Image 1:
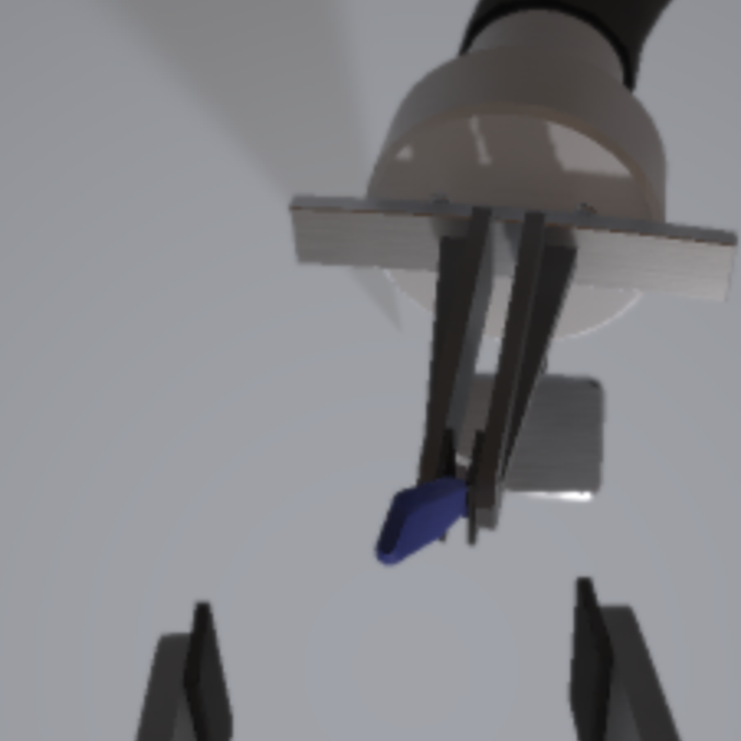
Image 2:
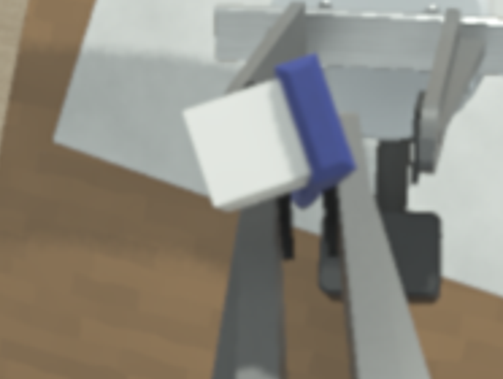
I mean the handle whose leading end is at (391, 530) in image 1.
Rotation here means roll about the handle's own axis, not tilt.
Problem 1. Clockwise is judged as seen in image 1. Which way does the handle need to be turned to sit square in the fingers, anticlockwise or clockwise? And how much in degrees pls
15° anticlockwise

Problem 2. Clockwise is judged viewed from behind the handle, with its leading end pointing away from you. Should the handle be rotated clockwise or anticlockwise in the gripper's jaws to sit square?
clockwise

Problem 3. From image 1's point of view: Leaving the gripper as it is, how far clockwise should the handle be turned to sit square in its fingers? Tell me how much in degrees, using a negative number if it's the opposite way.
-15

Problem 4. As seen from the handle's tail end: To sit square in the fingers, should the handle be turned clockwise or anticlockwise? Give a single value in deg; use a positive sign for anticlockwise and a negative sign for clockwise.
-15
